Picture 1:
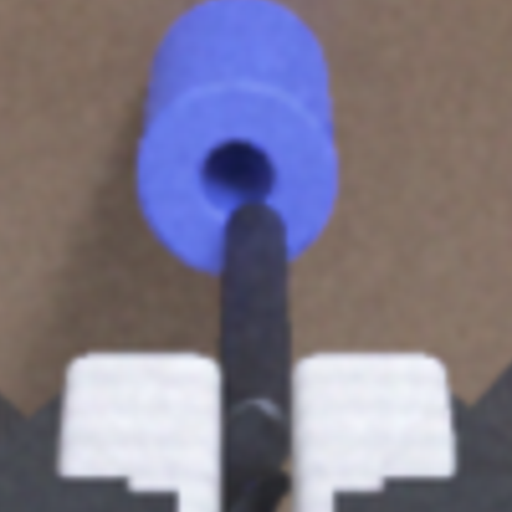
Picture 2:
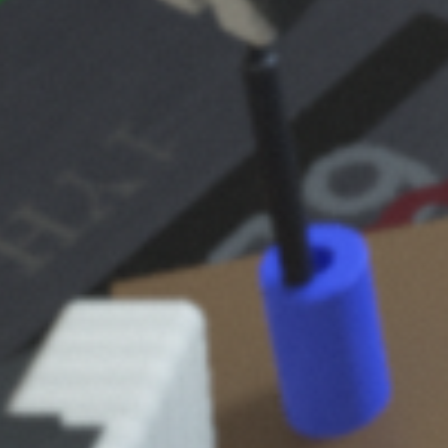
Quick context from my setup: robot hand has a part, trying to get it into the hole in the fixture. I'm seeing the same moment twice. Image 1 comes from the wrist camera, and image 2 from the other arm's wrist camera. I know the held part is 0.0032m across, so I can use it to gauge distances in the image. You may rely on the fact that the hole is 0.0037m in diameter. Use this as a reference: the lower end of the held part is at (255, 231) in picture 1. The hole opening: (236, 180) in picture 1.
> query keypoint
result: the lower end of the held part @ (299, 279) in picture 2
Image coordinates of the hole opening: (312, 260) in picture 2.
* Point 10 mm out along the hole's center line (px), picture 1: (235, 248)
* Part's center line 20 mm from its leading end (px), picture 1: (255, 387)
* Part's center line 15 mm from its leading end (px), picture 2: (275, 151)
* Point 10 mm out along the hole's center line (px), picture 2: (296, 176)
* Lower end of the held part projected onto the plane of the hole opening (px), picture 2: (299, 280)
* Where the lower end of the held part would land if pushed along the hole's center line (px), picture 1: (255, 230)
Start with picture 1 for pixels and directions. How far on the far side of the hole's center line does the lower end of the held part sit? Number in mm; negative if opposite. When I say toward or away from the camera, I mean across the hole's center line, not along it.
2.5
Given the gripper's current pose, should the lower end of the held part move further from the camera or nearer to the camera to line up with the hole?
Nearer
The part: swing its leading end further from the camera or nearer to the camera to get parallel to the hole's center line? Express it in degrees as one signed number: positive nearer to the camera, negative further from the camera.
0
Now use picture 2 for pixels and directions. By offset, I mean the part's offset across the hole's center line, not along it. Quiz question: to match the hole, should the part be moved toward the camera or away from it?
Away from it
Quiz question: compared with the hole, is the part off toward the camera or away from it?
Toward it
